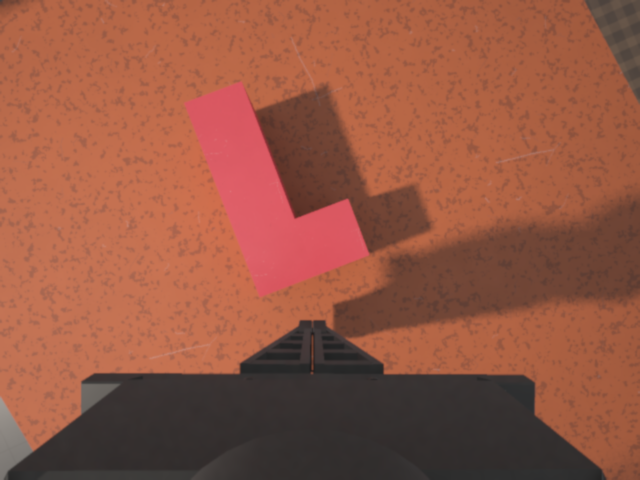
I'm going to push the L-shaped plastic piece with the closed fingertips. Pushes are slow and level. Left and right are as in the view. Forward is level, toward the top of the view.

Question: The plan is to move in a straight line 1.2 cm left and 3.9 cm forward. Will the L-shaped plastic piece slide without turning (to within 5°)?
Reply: Yes

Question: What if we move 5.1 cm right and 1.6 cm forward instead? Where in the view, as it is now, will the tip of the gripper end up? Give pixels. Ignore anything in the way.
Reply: (413, 306)
